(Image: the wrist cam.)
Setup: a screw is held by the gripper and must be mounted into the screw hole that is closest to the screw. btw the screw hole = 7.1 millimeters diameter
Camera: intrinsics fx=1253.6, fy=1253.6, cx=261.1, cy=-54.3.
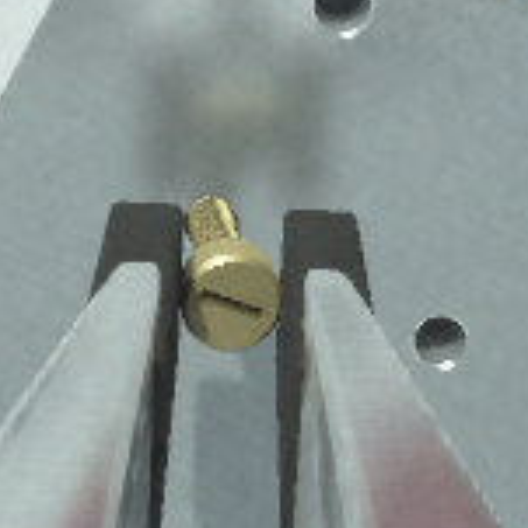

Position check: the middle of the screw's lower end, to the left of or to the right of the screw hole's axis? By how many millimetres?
0.3 mm left
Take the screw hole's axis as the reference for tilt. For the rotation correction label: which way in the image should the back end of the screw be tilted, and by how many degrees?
Left, 7°
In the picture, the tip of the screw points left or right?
left
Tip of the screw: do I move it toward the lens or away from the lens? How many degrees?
Toward the lens, 6°
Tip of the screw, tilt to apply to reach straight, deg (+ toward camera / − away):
6°
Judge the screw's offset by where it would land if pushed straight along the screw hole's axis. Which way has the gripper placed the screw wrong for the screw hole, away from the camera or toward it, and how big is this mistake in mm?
Toward the camera, 2.1 mm.
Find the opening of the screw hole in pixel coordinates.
(211, 230)
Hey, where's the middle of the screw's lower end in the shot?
(210, 217)
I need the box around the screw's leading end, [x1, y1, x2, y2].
[188, 196, 232, 238]
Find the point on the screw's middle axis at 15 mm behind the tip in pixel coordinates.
(222, 264)
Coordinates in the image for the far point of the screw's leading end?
(209, 238)
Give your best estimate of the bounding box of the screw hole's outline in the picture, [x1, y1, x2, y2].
[185, 205, 238, 254]
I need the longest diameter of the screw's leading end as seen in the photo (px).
44
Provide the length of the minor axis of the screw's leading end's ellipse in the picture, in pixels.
42
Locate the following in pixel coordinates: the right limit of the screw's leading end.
(232, 218)
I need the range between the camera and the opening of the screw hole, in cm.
16.9 cm
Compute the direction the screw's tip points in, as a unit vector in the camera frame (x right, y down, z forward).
[-0.13, -0.16, 0.98]
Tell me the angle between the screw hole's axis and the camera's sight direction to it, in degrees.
27
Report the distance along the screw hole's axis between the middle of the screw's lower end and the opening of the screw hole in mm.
0.6 mm
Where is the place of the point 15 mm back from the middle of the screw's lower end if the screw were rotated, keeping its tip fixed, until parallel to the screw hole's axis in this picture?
(206, 275)
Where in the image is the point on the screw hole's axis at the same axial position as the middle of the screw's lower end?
(211, 232)
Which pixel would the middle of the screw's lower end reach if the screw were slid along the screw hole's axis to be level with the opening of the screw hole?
(210, 215)
